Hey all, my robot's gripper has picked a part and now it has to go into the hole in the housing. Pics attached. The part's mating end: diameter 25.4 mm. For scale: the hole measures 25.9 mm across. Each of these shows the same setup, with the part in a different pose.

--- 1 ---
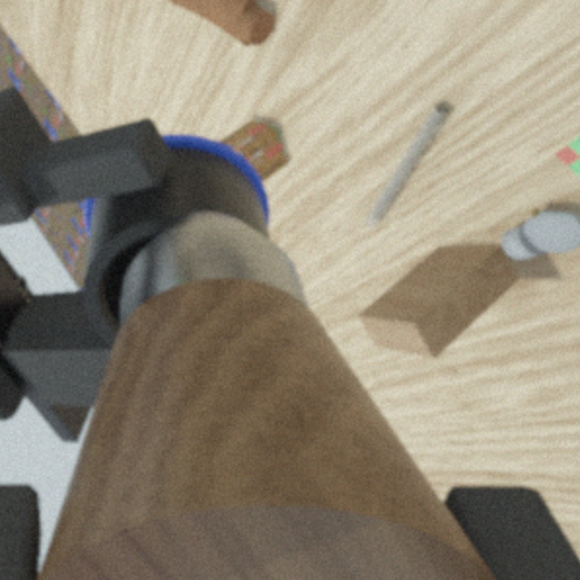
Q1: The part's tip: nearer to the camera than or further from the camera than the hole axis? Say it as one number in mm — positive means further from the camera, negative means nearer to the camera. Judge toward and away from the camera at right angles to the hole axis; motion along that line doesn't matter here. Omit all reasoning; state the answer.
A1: -10

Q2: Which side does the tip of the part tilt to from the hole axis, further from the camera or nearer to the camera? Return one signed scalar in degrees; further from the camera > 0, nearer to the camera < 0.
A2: -1

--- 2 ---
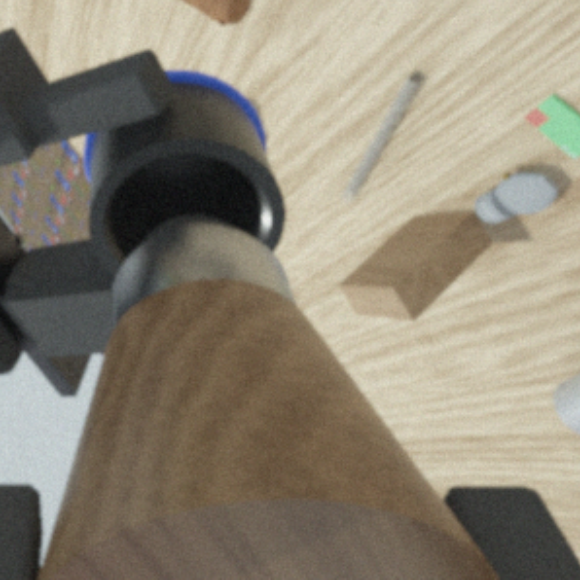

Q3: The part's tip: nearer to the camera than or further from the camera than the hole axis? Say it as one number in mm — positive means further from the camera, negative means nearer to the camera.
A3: 0

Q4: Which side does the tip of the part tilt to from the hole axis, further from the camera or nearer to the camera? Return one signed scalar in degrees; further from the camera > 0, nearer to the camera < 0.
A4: 0

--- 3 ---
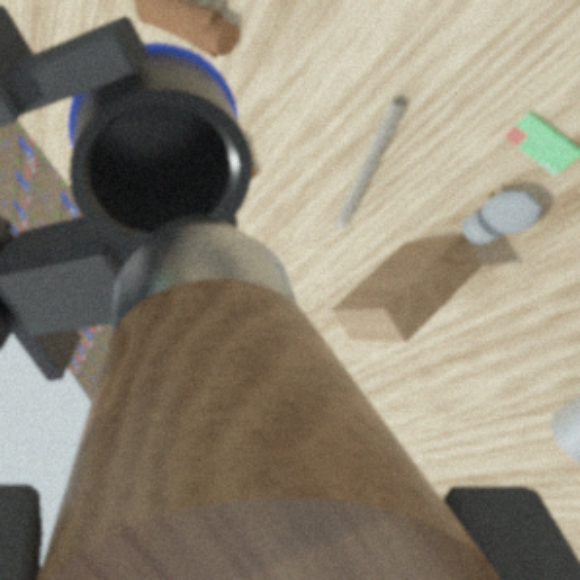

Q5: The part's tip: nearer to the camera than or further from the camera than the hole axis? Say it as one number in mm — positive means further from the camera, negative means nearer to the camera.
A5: +5

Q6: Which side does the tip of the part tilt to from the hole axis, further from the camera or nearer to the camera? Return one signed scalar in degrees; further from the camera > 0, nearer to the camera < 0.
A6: -5

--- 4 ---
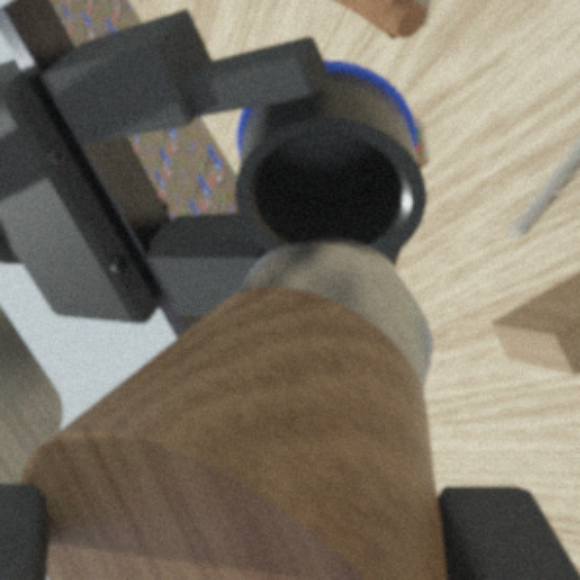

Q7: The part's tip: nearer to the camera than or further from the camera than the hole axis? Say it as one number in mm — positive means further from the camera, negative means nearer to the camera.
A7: -1

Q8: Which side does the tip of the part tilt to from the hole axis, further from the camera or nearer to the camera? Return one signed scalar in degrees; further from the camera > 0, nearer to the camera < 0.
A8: +4

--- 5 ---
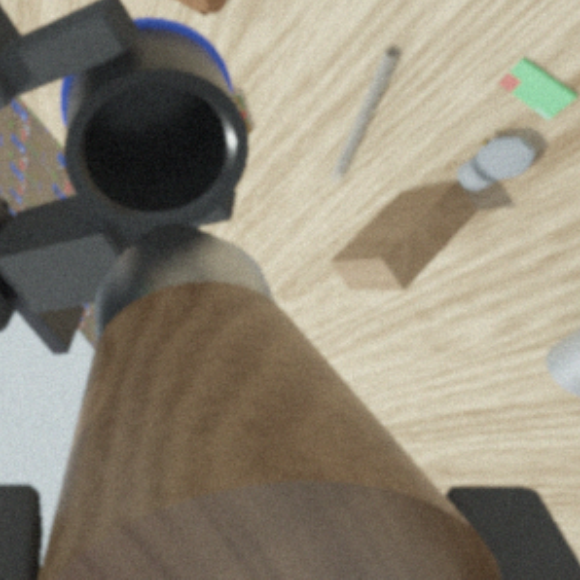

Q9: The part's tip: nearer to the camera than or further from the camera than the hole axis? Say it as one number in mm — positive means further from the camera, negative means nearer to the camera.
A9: +9

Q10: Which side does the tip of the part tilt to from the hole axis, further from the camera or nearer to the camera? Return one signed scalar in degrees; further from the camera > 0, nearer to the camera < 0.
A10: +1

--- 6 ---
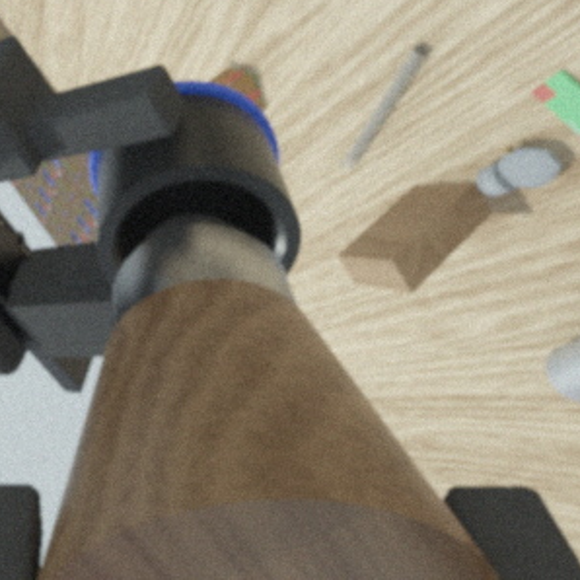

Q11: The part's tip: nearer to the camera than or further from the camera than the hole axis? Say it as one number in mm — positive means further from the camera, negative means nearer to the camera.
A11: -2

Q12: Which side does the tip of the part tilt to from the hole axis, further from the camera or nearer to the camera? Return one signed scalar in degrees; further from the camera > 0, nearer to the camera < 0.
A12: +4

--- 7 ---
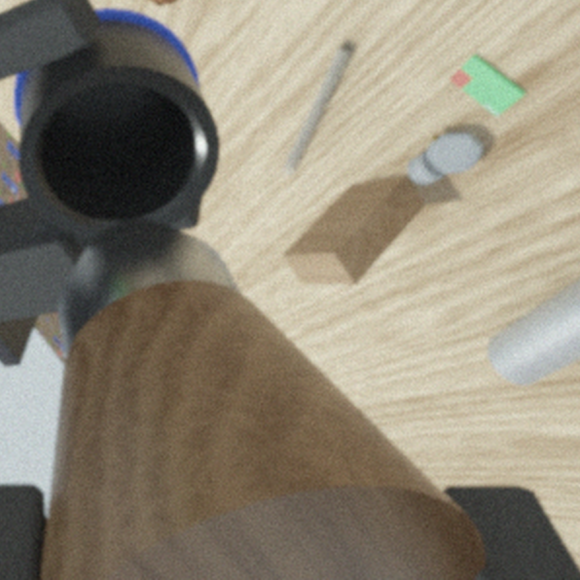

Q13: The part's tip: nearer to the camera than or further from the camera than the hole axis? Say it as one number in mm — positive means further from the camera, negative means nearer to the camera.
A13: +12
